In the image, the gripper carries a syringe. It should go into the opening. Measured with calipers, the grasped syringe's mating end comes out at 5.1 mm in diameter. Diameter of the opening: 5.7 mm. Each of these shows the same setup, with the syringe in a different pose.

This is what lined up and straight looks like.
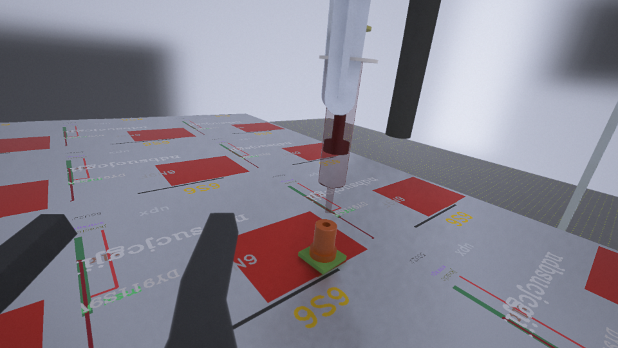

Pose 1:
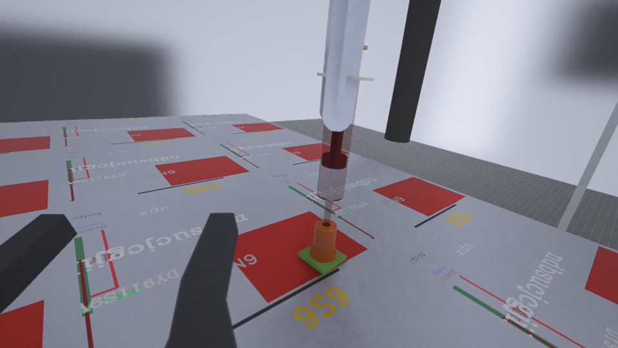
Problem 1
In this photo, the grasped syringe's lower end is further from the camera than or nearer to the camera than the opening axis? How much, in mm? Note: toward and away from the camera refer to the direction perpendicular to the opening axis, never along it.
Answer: 0.0 mm
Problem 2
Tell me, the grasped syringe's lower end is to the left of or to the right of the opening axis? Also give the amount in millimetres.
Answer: right, 0.1 mm
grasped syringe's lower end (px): (326,223)
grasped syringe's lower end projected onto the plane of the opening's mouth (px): (326,224)

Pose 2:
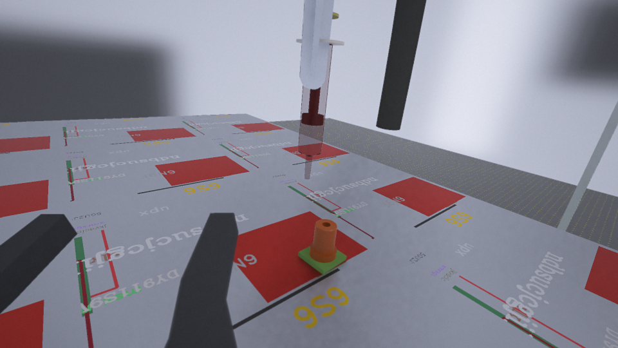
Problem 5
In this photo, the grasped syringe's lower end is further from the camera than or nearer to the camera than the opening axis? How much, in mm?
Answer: further, 30.5 mm
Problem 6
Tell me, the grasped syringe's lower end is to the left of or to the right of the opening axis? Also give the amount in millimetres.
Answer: left, 16.9 mm
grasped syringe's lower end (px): (307,178)
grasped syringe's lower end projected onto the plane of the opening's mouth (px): (305,201)

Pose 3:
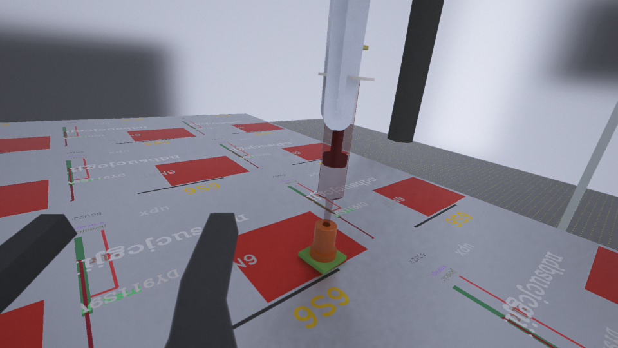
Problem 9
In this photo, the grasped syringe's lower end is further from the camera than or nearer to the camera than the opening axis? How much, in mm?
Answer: further, 2.0 mm
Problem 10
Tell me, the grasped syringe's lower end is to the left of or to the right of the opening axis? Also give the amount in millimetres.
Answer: right, 0.1 mm
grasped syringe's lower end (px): (326,221)
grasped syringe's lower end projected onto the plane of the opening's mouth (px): (326,223)

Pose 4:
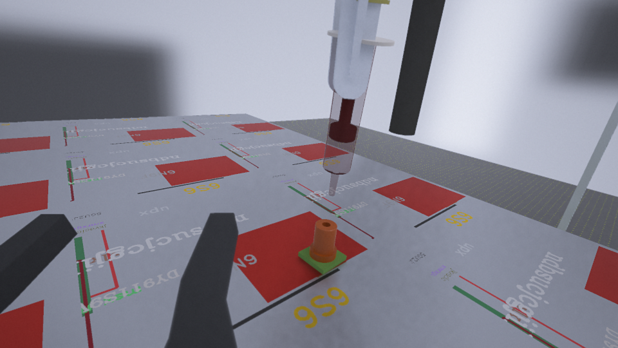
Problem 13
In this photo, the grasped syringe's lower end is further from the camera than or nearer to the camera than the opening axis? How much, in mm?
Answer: further, 3.5 mm
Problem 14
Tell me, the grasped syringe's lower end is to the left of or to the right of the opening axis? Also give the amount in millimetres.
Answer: right, 0.9 mm
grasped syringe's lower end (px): (331,194)
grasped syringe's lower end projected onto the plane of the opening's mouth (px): (328,221)

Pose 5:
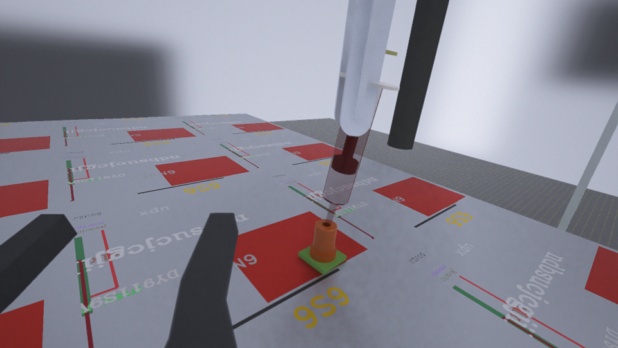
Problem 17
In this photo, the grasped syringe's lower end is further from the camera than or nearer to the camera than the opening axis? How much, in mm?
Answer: nearer, 1.1 mm
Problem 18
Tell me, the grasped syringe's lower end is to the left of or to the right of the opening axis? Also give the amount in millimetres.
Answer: right, 1.0 mm
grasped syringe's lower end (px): (327,224)
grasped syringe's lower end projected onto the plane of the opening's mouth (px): (327,225)

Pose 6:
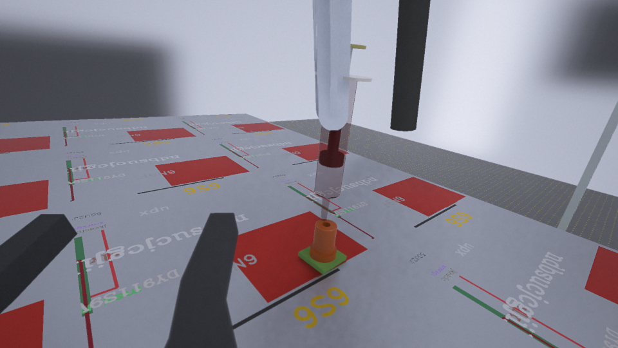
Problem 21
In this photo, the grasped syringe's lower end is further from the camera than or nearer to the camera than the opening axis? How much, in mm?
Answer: further, 4.5 mm
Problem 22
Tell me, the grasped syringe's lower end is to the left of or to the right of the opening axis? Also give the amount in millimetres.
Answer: left, 2.3 mm
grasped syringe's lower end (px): (323,219)
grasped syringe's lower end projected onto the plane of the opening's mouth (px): (323,220)

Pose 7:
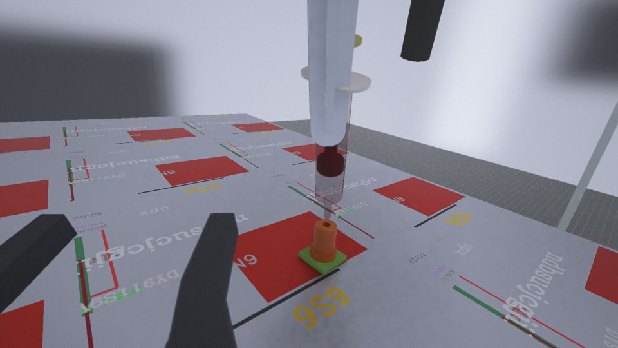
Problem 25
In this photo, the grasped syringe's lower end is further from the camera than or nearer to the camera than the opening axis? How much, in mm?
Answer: nearer, 1.4 mm
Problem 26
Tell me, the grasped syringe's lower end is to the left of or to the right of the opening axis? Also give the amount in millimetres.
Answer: right, 0.2 mm
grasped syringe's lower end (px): (327,217)
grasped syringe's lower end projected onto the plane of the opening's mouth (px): (326,225)
